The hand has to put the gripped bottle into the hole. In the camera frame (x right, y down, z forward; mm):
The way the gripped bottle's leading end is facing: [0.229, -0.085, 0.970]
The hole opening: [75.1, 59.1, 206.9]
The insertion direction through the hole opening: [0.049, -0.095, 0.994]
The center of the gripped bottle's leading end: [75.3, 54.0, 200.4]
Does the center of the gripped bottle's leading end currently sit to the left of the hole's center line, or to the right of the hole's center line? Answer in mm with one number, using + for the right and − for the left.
0.5
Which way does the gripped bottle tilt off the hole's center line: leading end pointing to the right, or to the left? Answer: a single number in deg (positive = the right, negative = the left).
10
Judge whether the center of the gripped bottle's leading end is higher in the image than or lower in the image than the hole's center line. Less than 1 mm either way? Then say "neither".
higher
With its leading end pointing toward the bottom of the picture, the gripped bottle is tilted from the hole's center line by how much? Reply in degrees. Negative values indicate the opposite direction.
0
